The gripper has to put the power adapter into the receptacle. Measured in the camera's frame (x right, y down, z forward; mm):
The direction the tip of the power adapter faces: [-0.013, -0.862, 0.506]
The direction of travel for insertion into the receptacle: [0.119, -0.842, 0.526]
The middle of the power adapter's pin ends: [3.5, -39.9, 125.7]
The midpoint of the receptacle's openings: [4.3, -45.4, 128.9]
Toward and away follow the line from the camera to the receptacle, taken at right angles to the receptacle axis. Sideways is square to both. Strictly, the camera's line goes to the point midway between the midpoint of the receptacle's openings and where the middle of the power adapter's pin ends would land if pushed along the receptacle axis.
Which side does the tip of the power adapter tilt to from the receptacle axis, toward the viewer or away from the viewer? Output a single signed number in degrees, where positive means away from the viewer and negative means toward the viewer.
-1
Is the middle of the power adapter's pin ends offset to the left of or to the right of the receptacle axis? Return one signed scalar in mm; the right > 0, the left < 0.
0
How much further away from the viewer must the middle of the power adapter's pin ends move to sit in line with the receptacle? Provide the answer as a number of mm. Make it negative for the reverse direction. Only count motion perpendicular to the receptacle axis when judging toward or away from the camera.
0
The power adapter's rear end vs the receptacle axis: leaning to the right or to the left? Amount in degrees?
8° right
